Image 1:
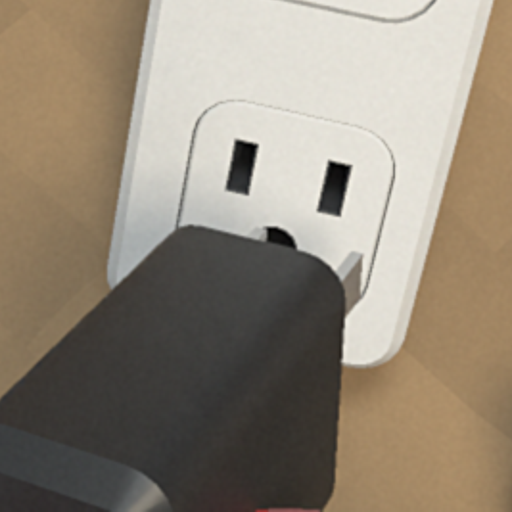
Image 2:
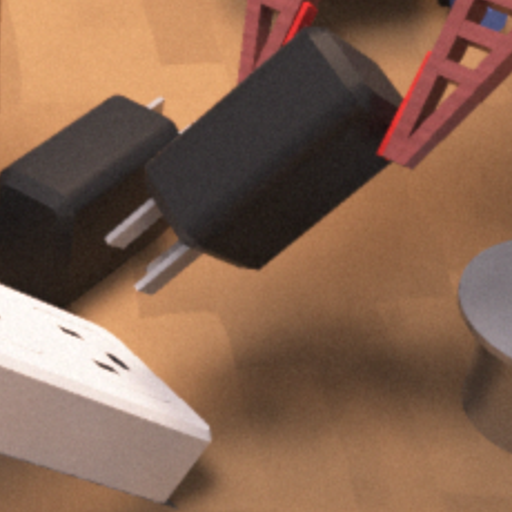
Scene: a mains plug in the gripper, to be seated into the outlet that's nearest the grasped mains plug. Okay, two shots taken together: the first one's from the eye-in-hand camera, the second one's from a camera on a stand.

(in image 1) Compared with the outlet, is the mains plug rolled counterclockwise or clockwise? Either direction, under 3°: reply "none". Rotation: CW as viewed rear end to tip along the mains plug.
counterclockwise
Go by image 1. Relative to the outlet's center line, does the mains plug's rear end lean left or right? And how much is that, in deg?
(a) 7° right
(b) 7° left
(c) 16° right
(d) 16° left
d
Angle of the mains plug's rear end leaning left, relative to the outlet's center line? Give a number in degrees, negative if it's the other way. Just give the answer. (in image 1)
+16
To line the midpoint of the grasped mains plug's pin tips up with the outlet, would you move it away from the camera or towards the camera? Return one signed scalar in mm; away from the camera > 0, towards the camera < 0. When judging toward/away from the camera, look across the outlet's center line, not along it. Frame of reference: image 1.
-0.9
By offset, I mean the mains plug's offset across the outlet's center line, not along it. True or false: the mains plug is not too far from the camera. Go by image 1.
False
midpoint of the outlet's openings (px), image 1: [280, 210]
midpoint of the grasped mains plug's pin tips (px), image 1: [306, 296]
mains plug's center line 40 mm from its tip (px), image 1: [162, 477]
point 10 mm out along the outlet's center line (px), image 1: [271, 247]
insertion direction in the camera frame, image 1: [0.20, -0.38, 0.90]
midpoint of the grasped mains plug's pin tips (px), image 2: [139, 272]
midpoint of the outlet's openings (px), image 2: [102, 355]
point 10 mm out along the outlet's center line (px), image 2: [129, 317]
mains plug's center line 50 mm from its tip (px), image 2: [324, 117]
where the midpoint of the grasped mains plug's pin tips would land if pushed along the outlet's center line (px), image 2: [88, 341]
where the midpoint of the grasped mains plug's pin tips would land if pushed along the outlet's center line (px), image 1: [320, 226]
